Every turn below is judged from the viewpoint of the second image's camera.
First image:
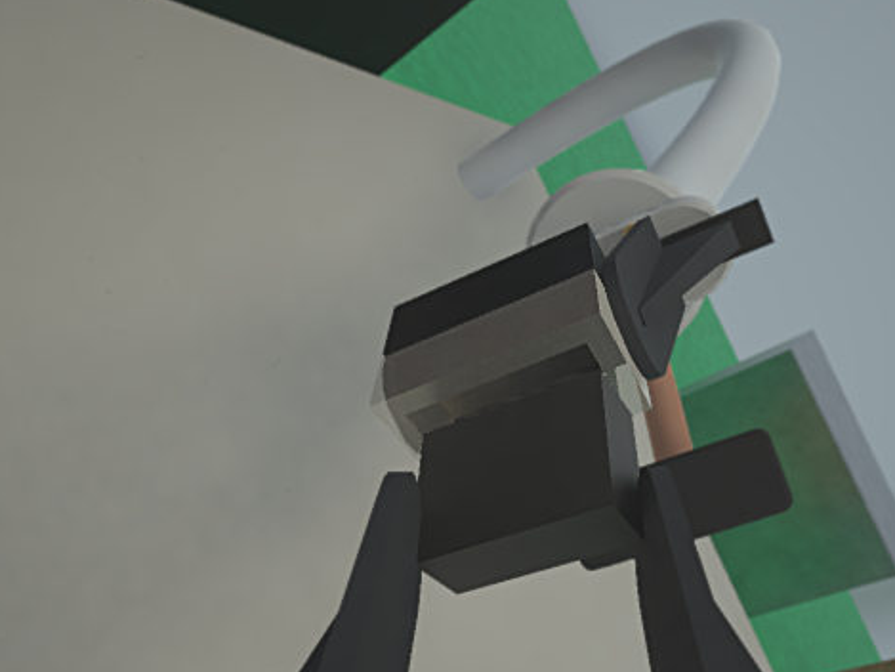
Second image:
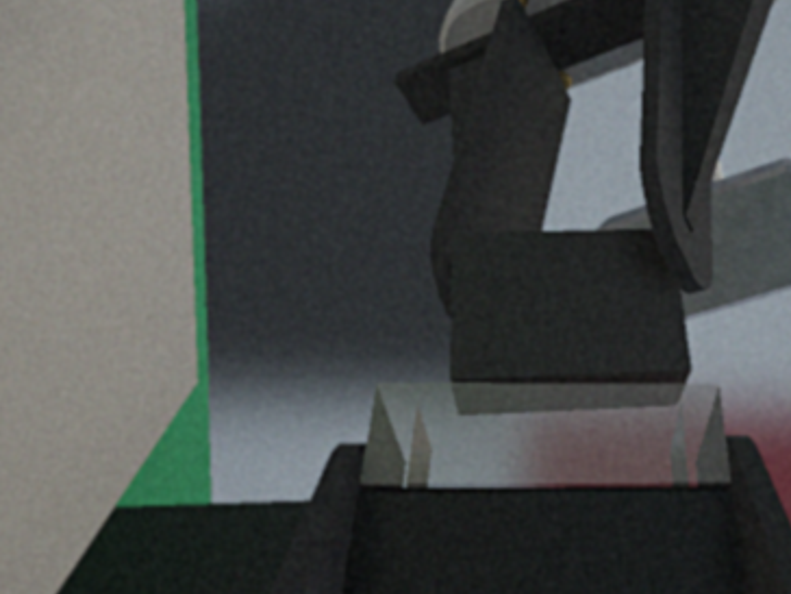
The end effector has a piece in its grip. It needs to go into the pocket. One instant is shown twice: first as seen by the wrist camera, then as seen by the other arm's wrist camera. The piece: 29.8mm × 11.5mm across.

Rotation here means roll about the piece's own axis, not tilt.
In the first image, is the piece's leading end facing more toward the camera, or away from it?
Away

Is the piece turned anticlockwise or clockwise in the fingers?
Clockwise

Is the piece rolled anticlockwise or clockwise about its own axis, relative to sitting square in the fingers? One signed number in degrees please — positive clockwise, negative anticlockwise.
29
